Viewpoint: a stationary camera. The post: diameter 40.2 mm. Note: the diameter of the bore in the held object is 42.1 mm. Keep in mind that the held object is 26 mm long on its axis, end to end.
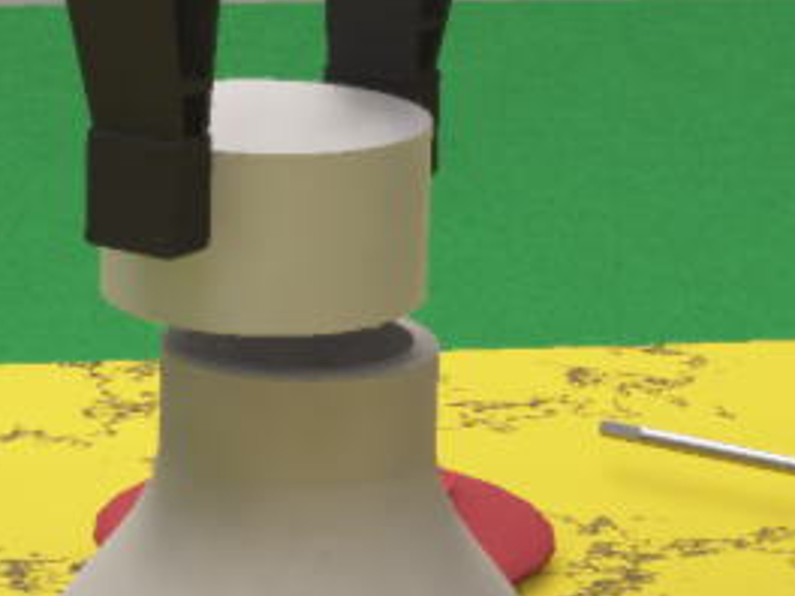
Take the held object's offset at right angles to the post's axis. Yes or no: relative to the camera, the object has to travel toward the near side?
No
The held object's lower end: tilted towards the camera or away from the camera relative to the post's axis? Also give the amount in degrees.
0 degrees
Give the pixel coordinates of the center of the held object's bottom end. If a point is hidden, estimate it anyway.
x=263, y=291
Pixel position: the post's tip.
x=300, y=336
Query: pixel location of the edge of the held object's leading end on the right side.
x=426, y=295
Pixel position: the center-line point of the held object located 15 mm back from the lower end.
x=266, y=189
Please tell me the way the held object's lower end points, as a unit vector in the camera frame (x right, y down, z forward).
[-0.03, 0.98, 0.19]
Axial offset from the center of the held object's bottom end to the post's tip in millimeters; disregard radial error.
8.2 mm
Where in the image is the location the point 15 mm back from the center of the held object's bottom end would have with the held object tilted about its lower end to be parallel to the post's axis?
x=266, y=189
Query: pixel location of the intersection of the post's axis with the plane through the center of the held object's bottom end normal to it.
x=301, y=281
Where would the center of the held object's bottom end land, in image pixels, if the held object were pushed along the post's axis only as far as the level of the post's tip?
x=262, y=347
